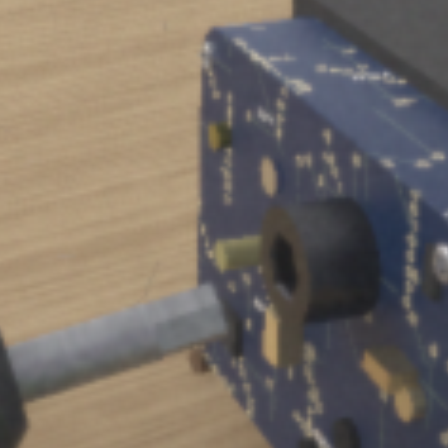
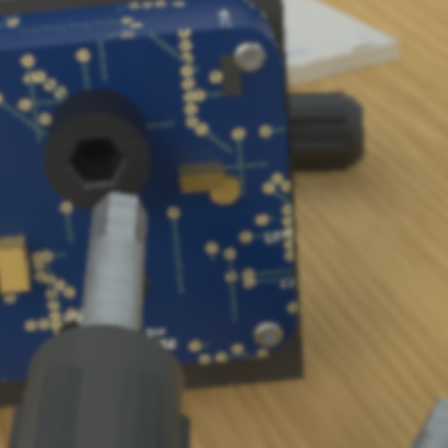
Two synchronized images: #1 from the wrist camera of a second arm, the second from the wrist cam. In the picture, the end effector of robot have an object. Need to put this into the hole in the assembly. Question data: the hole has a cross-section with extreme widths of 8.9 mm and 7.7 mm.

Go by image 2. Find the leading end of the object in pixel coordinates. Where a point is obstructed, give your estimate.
[120, 210]

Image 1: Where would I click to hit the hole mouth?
[283, 266]

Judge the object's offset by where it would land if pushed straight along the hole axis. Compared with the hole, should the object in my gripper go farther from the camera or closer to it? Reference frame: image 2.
It should go closer to the camera.

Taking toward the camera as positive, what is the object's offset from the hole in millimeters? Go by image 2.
-2.9 mm

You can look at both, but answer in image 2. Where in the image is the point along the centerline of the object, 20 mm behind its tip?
[112, 304]

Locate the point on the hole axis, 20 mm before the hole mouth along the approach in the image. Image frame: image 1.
[151, 286]

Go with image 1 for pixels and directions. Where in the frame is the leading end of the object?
[220, 309]

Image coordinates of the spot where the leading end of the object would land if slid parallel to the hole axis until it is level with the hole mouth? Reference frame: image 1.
[292, 298]

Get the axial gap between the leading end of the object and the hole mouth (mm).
10.9

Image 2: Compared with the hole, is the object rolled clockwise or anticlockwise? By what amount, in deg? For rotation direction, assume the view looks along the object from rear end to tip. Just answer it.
15° clockwise

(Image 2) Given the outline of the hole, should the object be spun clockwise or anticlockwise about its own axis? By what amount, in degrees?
15° anticlockwise

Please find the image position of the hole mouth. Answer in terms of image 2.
[96, 162]

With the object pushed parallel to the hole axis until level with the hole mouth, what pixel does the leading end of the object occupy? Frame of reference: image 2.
[119, 178]

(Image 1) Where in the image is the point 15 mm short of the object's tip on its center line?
[118, 342]

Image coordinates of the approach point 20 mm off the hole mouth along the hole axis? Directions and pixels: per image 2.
[95, 221]

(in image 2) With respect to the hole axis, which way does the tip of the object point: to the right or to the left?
Right

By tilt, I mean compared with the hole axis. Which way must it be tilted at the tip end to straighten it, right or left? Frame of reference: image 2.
left

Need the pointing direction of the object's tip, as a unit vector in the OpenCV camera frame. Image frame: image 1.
[0.95, -0.29, 0.09]

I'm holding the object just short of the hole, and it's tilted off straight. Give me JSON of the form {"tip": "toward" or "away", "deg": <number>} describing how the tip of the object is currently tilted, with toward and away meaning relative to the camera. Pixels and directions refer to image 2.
{"tip": "toward", "deg": 14}

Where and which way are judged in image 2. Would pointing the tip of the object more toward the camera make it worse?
Yes

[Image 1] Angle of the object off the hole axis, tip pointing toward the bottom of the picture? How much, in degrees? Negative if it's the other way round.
-9
